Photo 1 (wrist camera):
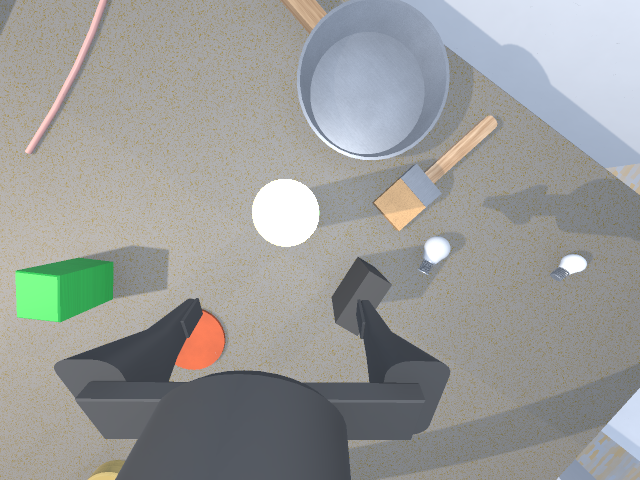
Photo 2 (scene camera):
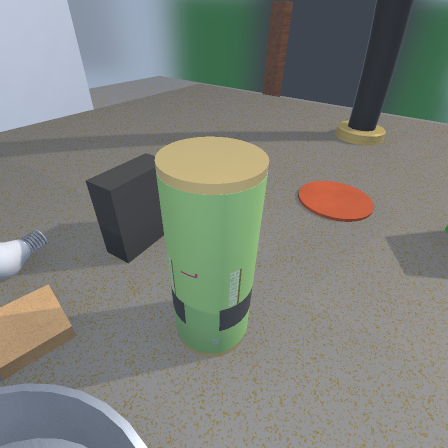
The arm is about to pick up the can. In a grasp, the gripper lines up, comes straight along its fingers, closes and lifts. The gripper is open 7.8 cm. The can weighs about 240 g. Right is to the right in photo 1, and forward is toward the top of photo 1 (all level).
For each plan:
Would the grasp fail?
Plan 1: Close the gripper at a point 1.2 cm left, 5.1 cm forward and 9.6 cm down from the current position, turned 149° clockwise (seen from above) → No
